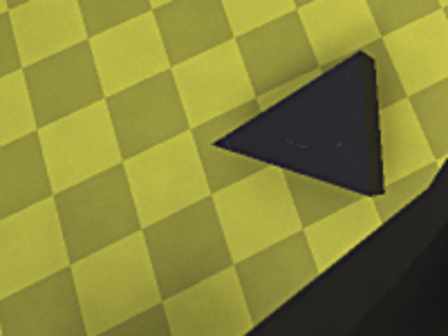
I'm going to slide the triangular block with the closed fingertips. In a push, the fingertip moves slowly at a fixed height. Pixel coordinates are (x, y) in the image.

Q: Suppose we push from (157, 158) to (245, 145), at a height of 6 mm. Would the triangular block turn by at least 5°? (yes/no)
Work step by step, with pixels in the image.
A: In the image, it goes mostly right.
The center of mass is at (324, 130).
The push's line passes through the center of mass.
Pushing right, through the center of mass, slides it with almost no turn.
Answer: no
